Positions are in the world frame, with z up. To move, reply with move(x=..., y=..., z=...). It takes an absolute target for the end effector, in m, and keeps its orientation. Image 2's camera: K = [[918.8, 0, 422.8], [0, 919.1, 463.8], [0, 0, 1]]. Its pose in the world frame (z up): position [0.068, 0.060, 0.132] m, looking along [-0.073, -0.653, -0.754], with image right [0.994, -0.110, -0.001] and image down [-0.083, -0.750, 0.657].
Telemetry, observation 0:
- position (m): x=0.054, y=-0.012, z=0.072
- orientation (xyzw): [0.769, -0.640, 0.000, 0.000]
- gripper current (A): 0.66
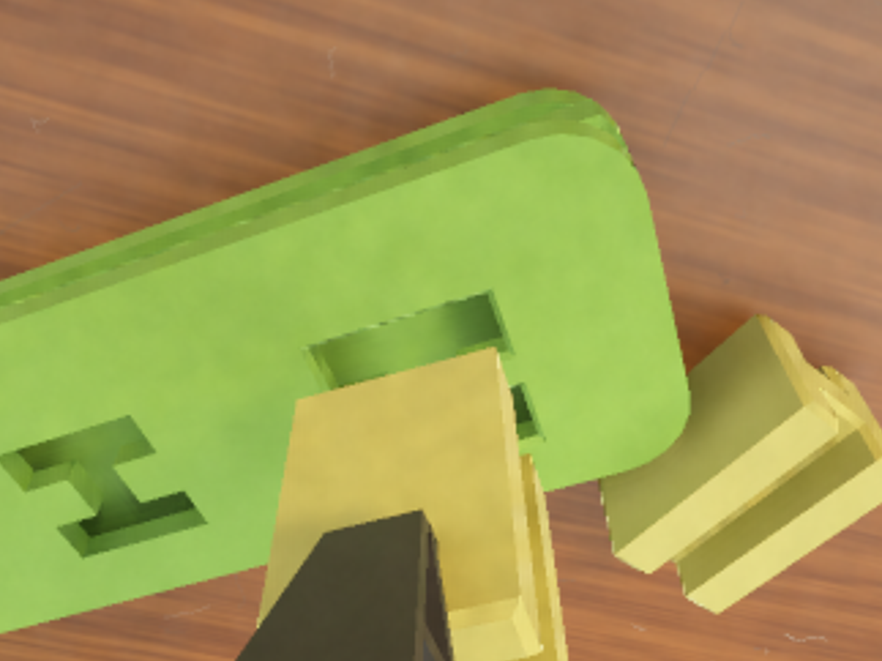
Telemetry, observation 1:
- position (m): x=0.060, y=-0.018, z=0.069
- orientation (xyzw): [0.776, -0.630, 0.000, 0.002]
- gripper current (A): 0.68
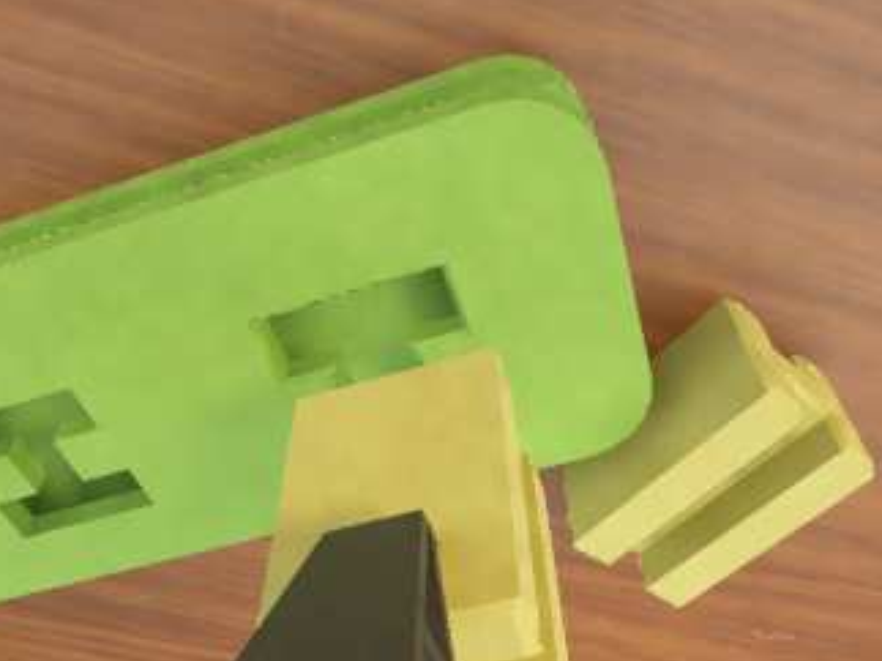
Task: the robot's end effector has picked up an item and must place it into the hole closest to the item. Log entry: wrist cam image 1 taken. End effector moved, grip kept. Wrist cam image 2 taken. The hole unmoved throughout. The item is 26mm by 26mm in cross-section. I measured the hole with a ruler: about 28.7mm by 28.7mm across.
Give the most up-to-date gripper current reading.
0.68 A

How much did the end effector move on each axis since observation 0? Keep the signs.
x=0.006, y=-0.006, z=-0.003
